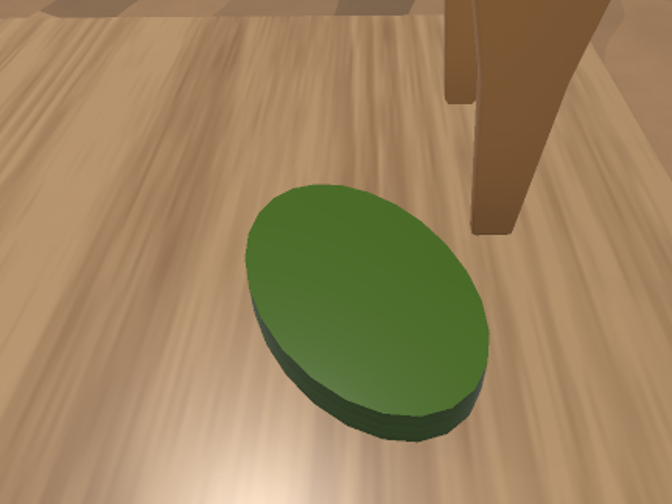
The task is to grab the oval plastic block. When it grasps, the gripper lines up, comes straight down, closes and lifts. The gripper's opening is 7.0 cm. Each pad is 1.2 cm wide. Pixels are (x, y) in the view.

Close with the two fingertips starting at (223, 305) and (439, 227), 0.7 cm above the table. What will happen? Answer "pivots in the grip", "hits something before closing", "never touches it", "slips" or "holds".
holds
